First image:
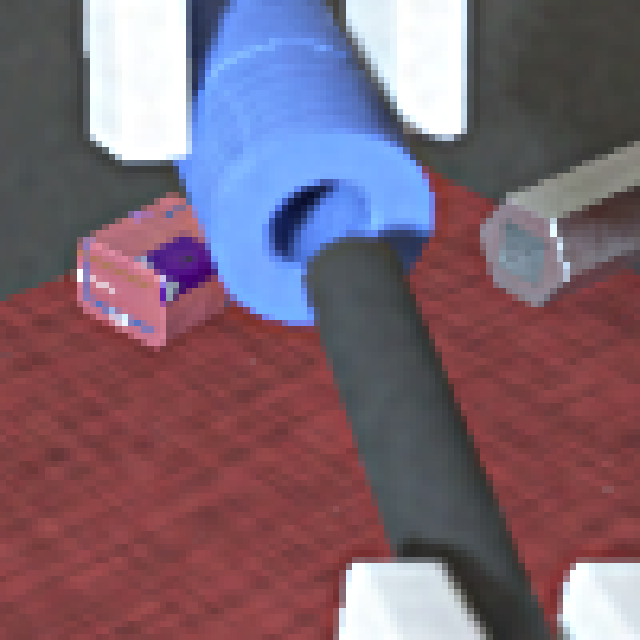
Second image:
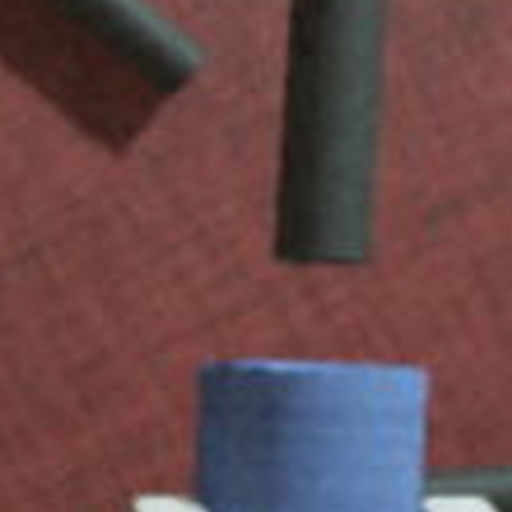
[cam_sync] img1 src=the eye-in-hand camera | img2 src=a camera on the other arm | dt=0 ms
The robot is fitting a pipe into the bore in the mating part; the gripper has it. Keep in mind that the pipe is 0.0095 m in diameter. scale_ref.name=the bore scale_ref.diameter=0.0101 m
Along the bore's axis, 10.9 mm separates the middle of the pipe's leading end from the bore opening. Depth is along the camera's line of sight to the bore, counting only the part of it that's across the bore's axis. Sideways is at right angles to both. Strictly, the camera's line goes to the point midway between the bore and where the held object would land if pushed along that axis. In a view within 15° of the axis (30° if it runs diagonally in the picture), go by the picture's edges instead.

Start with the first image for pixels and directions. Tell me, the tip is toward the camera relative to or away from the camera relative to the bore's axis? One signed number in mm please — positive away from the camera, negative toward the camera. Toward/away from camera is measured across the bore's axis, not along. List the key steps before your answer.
The first image: tip at (351, 274), bore at (322, 230)
The second image: tip at (320, 261), bore at (310, 366)
Let g be the gap along the axis, d the offset away from the first image's camera, and s the offset to the right in the first image
s ≈ 0.7 mm
In the first image it looks 5.0 mm out along the axis: 0.57 g + 0.82 d = 5.0
In the second image it looks 10.9 mm out along the axis: 1.0 g + 0.02 d - 0.03 s = 10.9
Solving: g = 11.0 mm, d = -1.5 mm
=> -1.5

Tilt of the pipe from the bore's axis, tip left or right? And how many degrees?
Right, 3 deg
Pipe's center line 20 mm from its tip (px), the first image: (398, 402)
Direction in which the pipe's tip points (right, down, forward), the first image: [-0.01, -0.62, 0.79]
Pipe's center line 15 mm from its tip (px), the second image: (330, 116)
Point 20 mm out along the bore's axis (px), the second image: (319, 174)
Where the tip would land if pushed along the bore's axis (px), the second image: (315, 367)
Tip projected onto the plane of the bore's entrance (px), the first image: (323, 217)
